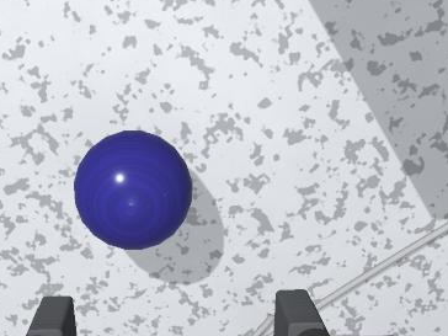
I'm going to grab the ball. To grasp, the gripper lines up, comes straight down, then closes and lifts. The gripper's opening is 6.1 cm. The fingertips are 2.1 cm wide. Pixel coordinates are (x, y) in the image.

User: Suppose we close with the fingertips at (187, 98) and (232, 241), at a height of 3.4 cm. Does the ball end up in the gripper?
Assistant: No.
